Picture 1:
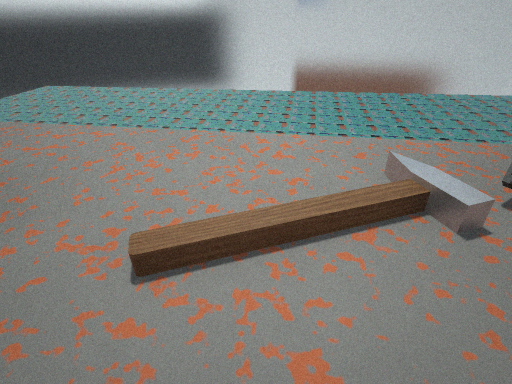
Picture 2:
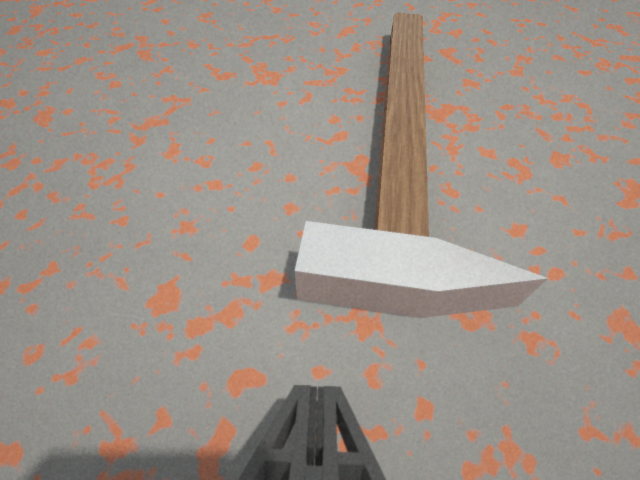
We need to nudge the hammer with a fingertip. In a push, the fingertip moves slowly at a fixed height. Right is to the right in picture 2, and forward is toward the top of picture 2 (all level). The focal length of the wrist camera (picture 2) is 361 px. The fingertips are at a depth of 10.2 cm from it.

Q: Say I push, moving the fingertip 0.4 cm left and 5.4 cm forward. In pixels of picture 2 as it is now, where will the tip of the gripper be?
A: (306, 239)

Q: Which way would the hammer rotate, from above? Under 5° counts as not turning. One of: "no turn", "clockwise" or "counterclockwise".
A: clockwise

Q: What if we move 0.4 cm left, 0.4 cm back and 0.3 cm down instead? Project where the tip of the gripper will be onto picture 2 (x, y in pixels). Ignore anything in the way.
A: (301, 410)
